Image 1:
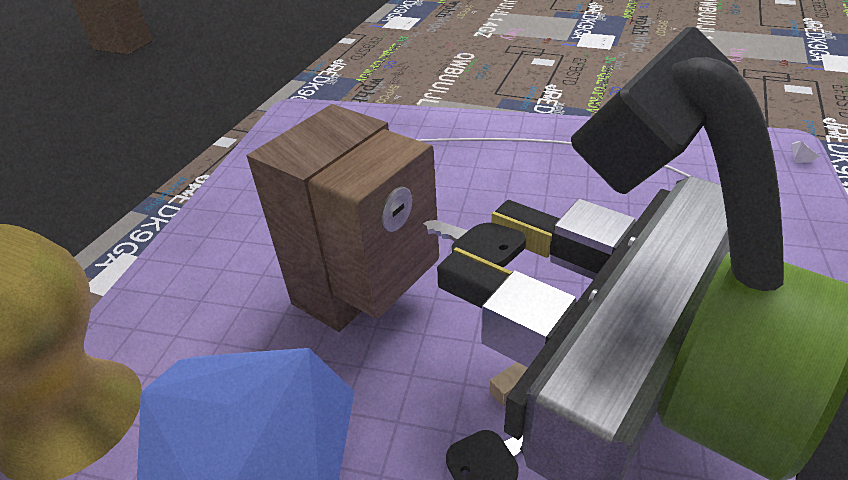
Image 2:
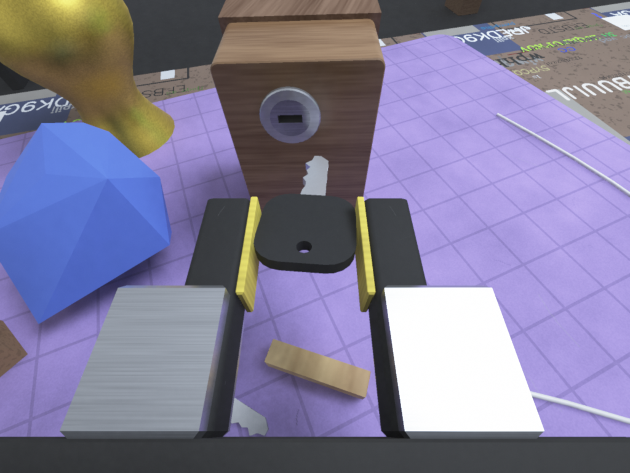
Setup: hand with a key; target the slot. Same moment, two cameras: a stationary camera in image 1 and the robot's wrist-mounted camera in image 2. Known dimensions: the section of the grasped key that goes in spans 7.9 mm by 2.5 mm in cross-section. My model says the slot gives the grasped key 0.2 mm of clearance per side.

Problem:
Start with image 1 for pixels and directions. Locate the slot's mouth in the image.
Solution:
(398, 210)
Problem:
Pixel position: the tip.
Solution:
(425, 224)
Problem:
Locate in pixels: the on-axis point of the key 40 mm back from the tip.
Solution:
(495, 247)
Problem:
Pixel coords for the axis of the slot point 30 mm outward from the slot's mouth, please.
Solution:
(454, 233)
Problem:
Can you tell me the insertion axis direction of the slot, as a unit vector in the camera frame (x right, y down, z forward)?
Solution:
[-0.80, -0.36, 0.48]
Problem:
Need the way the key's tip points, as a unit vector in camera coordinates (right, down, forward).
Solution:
[-0.72, -0.26, 0.64]
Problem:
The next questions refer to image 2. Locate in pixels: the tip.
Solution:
(317, 159)
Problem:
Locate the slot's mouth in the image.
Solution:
(290, 118)
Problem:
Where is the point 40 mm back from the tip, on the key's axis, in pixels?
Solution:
(305, 238)
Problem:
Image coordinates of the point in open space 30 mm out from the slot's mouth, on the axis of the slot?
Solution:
(285, 182)
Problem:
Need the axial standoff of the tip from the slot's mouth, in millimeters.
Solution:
7 mm
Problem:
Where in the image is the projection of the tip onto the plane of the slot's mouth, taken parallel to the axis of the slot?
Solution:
(317, 146)
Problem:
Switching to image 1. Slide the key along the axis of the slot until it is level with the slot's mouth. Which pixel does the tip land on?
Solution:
(412, 219)
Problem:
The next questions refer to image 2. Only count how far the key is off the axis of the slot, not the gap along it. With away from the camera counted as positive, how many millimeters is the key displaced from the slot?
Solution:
11 mm
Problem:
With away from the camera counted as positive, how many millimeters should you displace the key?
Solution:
-11 mm
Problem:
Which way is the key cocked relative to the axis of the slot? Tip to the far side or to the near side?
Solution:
far side
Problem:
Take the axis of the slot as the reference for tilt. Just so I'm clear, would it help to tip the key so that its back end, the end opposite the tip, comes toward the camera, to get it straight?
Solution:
No
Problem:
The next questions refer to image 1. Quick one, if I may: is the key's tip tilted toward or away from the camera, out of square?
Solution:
Away
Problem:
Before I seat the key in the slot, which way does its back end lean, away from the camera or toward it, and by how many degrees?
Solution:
Toward the camera, by 11 degrees.
